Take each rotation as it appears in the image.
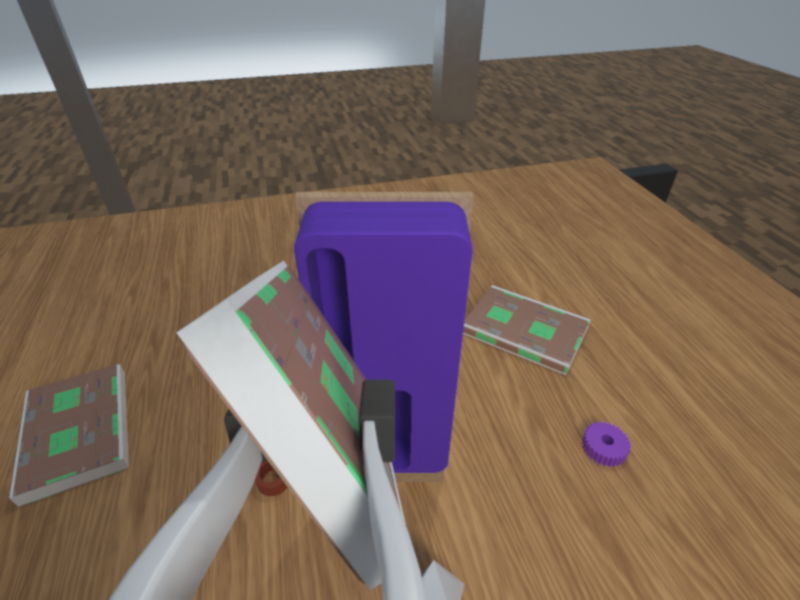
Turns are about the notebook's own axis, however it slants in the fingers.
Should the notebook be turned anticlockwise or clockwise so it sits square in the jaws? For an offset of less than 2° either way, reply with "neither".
clockwise
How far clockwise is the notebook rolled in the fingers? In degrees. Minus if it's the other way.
-31.8
